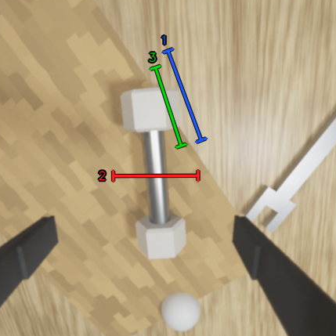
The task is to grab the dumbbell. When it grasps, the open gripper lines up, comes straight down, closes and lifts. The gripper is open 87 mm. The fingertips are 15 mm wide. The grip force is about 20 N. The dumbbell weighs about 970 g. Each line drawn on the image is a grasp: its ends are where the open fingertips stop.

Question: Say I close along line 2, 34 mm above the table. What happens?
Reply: It slips out of the fingers as they lift.
